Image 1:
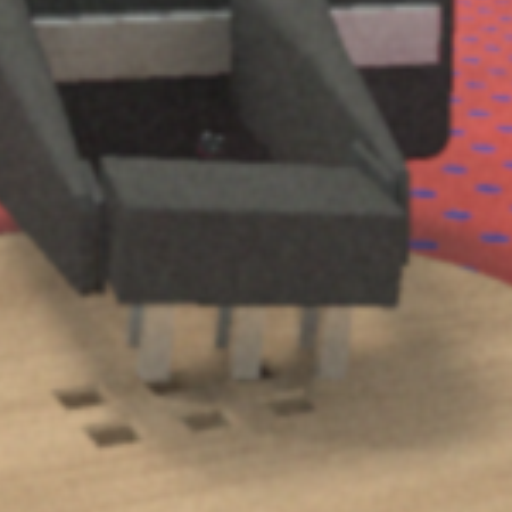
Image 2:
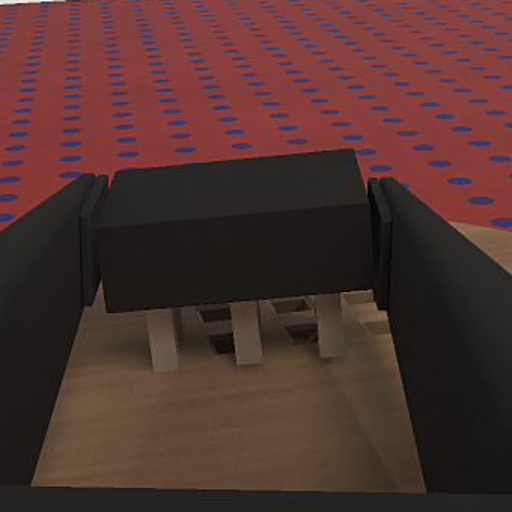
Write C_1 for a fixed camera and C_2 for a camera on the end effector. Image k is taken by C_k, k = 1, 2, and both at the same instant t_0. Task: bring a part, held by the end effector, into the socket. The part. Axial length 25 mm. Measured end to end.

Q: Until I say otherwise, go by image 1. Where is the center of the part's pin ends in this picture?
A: (233,358)
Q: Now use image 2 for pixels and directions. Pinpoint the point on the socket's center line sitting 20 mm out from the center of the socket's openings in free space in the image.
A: (296,197)
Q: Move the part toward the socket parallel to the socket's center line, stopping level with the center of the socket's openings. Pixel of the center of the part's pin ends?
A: (249,347)
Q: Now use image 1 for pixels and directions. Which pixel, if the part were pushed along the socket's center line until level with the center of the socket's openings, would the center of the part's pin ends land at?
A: (233,366)
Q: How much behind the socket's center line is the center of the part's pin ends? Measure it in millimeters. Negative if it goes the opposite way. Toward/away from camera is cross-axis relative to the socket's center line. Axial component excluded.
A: 11.6
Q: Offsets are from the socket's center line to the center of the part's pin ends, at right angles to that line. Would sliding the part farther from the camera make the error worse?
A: Yes
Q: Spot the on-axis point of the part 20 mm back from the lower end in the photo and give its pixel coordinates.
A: (248,218)
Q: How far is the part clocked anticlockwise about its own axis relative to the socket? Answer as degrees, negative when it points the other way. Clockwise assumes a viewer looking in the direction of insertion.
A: -12
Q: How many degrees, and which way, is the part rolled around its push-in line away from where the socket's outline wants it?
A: 12° clockwise.
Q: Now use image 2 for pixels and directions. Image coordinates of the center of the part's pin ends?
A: (249,340)
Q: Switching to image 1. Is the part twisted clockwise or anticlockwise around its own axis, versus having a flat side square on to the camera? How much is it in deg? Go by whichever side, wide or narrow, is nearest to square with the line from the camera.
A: Anticlockwise, 14°
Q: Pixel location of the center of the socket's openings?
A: (188,399)
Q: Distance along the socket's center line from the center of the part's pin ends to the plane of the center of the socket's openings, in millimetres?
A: 1.1 mm
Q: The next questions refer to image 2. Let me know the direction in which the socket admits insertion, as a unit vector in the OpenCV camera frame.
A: [0.04, 0.96, 0.27]
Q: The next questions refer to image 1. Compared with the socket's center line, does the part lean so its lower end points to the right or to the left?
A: Left
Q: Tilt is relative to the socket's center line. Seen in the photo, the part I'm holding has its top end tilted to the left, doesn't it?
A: No
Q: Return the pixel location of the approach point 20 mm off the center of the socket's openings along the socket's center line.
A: (194,253)
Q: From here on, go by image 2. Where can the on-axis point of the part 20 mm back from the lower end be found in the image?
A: (235,214)
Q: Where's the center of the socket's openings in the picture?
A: (300,317)
